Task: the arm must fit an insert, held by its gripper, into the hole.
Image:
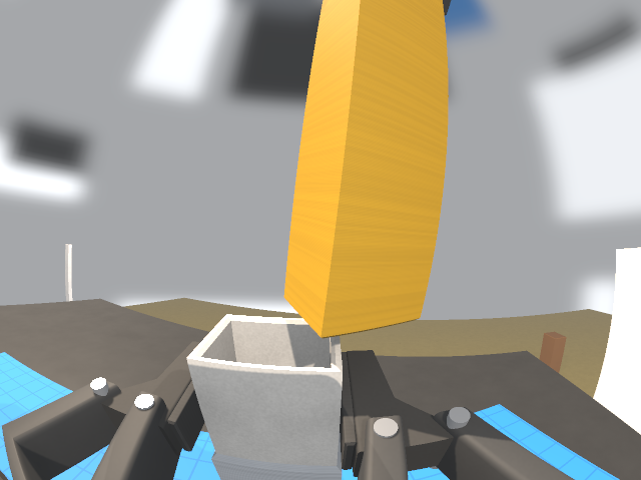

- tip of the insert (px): [351, 312]
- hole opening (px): [271, 338]
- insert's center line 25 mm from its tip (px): [366, 214]
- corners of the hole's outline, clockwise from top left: [230, 317], [330, 322], [331, 365], [199, 354]
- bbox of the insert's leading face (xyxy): [288, 295, 414, 338]
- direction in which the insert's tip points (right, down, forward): [-0.12, 0.98, 0.14]
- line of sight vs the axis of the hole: 61.6°
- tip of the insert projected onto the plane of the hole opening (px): [350, 330]
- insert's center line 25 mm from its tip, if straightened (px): [353, 213]
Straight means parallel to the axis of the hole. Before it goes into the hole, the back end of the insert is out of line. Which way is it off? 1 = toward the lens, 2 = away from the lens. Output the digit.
1
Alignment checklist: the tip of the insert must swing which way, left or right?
right
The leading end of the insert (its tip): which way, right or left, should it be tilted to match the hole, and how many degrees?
Right, 6.6°
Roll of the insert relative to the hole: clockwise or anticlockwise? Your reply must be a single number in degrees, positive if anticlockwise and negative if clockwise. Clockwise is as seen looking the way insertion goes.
28.5
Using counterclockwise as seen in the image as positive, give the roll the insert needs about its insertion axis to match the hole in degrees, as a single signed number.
-28.5
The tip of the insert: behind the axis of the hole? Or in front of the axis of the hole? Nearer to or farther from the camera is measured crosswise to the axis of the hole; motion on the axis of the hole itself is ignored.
behind
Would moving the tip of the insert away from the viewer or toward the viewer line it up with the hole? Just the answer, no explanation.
toward
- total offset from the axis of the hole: 20.5 mm
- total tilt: 6.7°
